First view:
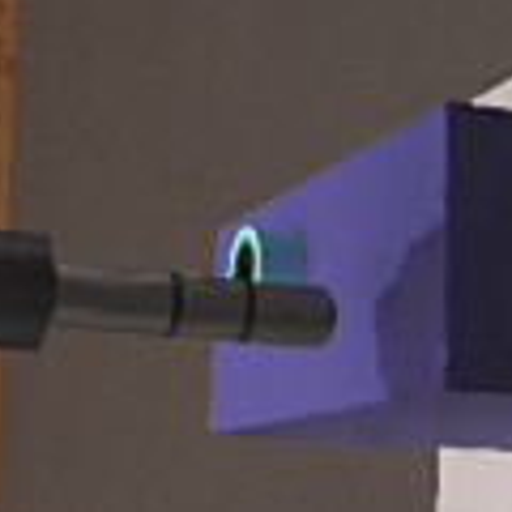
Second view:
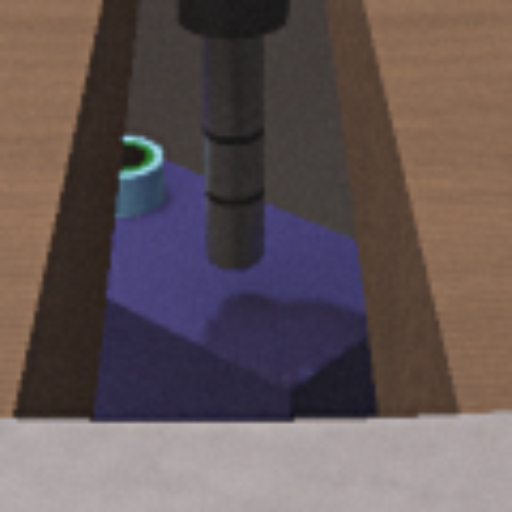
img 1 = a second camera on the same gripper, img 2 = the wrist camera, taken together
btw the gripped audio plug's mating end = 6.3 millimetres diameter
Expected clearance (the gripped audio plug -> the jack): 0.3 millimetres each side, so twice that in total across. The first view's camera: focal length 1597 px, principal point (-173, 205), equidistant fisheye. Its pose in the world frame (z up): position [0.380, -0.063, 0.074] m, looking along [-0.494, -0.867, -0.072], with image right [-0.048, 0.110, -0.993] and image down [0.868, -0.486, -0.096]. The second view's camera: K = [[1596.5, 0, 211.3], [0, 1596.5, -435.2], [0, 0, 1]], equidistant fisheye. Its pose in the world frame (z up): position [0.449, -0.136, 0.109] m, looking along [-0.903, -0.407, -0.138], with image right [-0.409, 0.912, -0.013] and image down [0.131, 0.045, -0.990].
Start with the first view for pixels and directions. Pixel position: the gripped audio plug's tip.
(328, 318)
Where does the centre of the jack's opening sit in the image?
(243, 271)
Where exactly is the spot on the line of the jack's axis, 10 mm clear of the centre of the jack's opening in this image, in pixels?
(162, 264)
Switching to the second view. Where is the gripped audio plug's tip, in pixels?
(234, 261)
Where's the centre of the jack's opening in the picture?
(120, 156)
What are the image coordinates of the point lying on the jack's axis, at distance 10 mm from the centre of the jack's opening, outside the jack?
(117, 85)
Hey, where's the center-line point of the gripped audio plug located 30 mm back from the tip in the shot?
(232, 16)
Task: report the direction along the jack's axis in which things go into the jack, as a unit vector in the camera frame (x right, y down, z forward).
[0.01, 0.99, 0.14]
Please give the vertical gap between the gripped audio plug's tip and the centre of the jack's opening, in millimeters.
0.2 mm
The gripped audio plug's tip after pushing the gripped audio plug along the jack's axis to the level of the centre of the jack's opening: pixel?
(234, 262)
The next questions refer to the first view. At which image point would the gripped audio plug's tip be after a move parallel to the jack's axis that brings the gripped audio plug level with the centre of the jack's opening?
(329, 318)
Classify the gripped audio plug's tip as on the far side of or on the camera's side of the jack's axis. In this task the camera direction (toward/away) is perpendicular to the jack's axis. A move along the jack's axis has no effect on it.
camera's side
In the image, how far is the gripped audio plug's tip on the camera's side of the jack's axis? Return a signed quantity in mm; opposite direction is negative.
27.8
